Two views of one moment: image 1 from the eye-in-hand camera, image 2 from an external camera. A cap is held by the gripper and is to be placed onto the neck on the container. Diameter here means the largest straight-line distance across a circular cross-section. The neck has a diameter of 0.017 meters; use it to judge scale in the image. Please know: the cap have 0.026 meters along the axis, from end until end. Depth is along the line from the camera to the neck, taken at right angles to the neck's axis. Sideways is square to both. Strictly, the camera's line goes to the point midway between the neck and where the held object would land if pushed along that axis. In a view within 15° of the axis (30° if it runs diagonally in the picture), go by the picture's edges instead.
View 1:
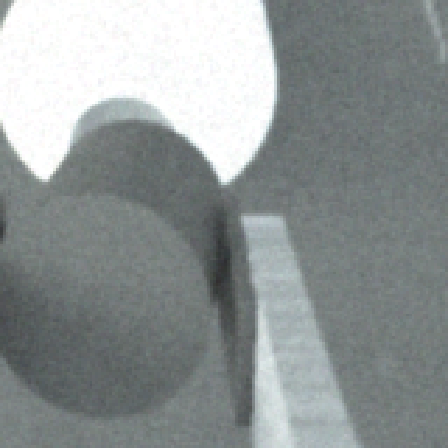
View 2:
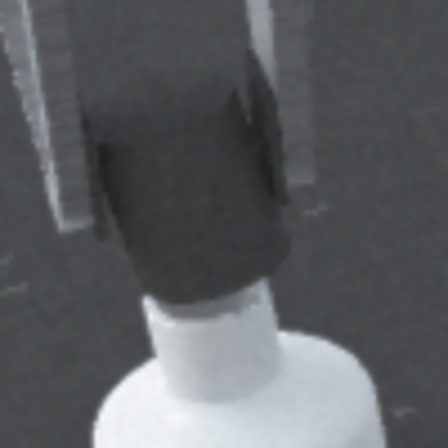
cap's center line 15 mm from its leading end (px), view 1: [115, 260]
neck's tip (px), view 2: [205, 292]

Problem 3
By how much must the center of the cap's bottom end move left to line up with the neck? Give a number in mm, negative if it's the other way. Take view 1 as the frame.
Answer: +2.4
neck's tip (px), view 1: [124, 148]

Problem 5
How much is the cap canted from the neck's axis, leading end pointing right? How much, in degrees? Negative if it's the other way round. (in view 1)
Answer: +7

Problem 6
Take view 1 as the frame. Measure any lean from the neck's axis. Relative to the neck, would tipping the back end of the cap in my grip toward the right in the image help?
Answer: Yes
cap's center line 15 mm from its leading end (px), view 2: [182, 172]
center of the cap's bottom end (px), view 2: [216, 265]

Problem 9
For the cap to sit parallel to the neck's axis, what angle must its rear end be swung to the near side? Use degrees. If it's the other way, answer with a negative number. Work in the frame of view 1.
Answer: -7

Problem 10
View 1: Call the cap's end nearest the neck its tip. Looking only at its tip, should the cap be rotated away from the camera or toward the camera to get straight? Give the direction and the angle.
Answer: Toward the camera, 7°
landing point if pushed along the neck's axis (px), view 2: [226, 304]
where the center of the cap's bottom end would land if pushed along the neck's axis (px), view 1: [140, 182]
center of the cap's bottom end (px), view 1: [137, 209]
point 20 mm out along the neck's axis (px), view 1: [112, 231]

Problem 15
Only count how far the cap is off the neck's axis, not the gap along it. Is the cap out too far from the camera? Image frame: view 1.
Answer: Yes

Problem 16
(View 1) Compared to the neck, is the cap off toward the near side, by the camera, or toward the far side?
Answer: Toward the far side, 4.1 mm.
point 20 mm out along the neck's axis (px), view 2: [177, 174]

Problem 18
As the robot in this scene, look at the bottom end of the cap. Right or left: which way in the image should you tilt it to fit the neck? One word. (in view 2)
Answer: left

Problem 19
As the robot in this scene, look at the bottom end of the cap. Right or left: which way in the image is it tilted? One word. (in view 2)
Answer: right

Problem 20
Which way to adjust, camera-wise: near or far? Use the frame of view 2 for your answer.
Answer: Far.

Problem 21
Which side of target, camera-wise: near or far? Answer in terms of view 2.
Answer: Near.
